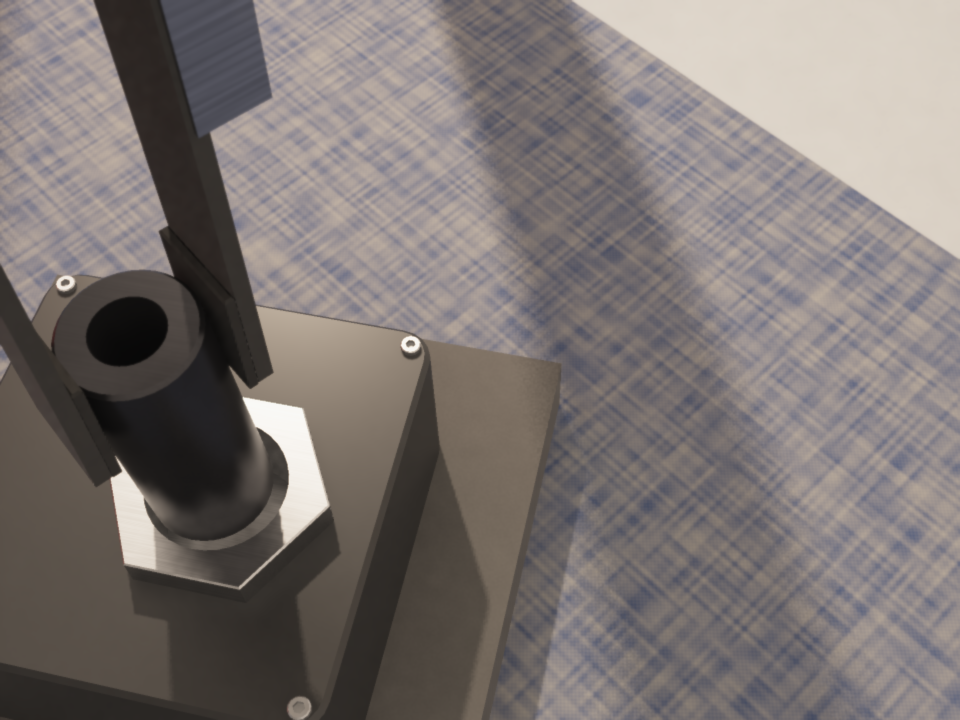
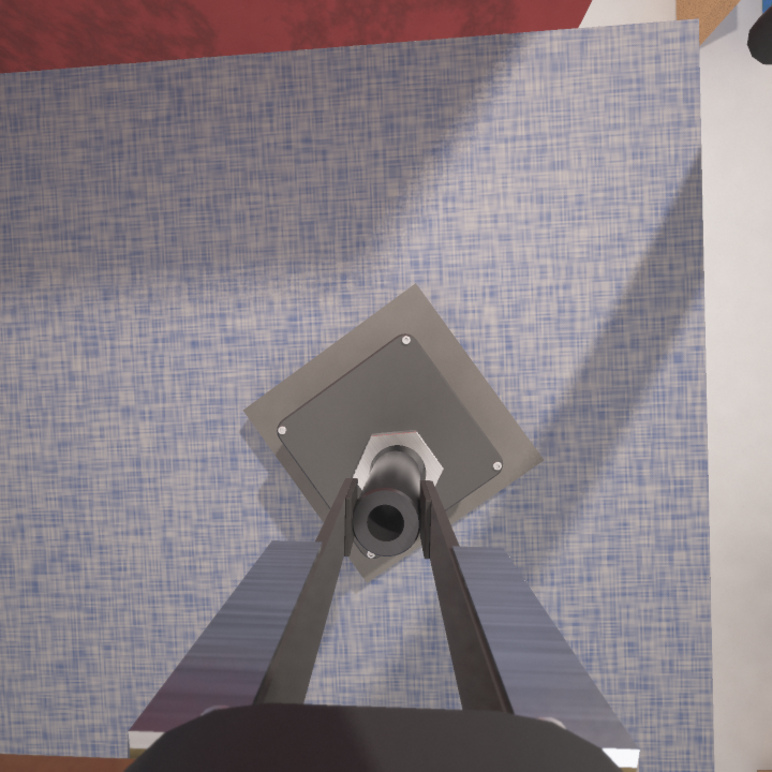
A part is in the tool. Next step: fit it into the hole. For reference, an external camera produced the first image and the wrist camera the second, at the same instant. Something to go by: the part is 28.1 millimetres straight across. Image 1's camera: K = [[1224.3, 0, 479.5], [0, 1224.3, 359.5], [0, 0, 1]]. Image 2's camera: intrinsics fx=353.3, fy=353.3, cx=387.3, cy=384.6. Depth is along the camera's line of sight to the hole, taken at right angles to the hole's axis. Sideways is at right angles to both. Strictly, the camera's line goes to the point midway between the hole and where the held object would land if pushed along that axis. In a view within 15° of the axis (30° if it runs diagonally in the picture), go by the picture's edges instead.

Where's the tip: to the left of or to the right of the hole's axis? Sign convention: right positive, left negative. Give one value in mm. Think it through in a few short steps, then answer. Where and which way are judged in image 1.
Tip at [212, 483], hole at [216, 482]
Gap along the axis ≈ 1.8 mm
Pushed straight in, it lands at [213, 486]
Its miss has a component of 3.9 px left
Scale that way ≈ 4.48 px/mm
Offset = 3.9 / 4.48 = 0.9 mm
So: -0.9
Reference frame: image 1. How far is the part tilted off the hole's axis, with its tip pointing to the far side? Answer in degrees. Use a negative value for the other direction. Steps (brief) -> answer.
If it were straight, the part would be seen about 30° from end-on
It's seen about 29° from end-on
Its rear end leans 30 - 29 = 1° to the near side, so its tip points to the far side
So: +1
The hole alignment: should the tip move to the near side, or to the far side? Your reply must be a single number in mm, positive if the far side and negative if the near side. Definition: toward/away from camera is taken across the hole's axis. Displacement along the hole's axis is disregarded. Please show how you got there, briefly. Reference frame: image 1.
Image 1: tip at [212, 483], hole at [216, 482]
Image 2: tip at [395, 474], hole at [397, 473]
Let g be the gap along the axis, d the offset away from image 1's camera, and s the offset to the right in image 1
s ≈ -0.9 mm
In image 1 it looks 0.3 mm out along the axis: 0.5 g + 0.87 d = 0.3
In image 2 it looks 0.9 mm out along the axis: 0.26 g - 0.95 d + 0.18 s = 0.9
Solving: g = 1.7 mm, d = -0.6 mm
So: +0.6
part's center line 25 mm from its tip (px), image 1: [184, 433]
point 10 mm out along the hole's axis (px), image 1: [207, 462]
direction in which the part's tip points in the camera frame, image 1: [0.05, 0.50, 0.86]
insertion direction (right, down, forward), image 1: [0.02, 0.54, 0.84]
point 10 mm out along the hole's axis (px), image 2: [397, 478]
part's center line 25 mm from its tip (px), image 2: [392, 489]
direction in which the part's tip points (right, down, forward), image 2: [0.09, -0.04, 1.00]
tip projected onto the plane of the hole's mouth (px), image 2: [396, 474]
